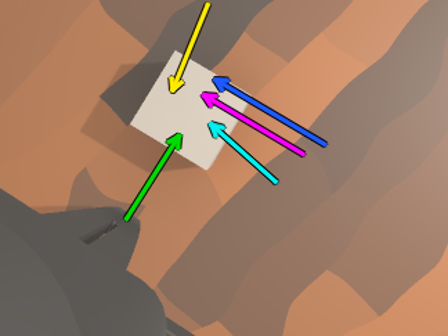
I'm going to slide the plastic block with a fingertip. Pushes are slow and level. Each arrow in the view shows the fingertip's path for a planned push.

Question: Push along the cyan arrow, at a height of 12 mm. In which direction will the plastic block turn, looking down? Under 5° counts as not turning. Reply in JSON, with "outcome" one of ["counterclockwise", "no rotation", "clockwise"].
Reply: {"outcome": "no rotation"}
